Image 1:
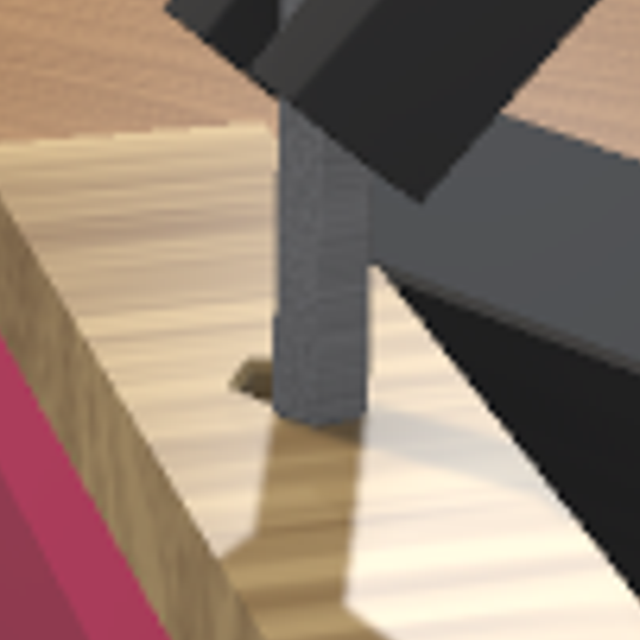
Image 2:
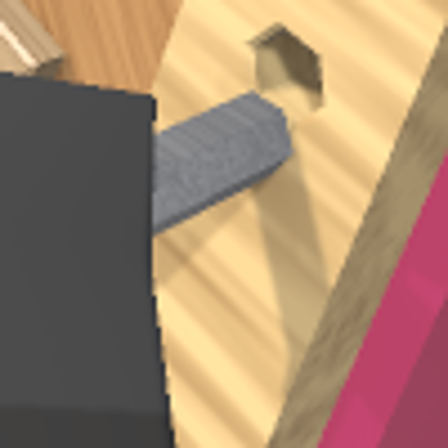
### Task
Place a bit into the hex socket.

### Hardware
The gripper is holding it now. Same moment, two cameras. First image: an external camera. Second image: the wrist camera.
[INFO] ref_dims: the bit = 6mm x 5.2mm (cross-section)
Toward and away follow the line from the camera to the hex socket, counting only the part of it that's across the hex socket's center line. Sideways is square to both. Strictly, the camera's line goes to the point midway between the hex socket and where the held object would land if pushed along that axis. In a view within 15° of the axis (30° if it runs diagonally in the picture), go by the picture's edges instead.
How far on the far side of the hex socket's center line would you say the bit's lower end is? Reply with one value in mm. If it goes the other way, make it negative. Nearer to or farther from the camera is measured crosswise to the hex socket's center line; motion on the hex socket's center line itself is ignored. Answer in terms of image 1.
-4
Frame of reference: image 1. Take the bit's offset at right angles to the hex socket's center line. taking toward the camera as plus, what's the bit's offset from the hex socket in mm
+4 mm
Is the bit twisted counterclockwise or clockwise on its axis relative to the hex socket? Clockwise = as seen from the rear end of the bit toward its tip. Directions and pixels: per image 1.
Counterclockwise
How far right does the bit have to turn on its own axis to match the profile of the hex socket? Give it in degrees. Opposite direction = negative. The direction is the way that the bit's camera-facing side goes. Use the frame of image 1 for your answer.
-10
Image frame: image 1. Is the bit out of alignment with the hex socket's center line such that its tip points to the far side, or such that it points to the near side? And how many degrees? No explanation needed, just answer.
0°
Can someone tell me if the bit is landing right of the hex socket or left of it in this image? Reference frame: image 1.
It's landing right of it.
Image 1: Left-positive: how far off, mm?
-1 mm
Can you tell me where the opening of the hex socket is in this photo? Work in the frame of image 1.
[295, 380]
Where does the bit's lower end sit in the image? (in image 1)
[320, 408]
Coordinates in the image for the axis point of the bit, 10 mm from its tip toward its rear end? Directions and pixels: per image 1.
[324, 241]
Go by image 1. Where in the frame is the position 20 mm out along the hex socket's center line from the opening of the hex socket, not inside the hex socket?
[302, 46]
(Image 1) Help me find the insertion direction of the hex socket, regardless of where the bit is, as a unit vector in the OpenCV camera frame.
[-0.05, 0.96, 0.29]
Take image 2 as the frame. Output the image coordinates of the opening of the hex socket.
[283, 78]
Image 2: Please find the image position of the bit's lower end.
[264, 131]
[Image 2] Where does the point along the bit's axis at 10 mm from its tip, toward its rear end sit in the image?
[169, 177]
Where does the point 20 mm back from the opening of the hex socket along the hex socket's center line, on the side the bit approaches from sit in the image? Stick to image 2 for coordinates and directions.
[78, 170]
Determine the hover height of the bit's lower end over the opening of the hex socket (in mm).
0 mm
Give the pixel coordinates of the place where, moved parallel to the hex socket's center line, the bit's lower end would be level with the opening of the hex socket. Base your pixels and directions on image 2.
[265, 130]
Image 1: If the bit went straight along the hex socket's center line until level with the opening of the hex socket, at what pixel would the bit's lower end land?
[320, 411]
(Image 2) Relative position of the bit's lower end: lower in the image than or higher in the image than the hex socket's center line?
Lower
